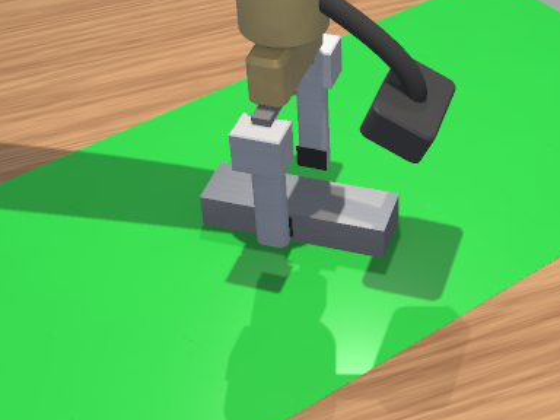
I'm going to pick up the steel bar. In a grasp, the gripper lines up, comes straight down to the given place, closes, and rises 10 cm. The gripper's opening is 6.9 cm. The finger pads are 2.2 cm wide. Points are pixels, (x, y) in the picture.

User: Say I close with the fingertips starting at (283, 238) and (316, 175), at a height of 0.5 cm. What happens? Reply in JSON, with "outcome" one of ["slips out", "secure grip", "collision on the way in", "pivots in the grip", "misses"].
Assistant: {"outcome": "secure grip"}
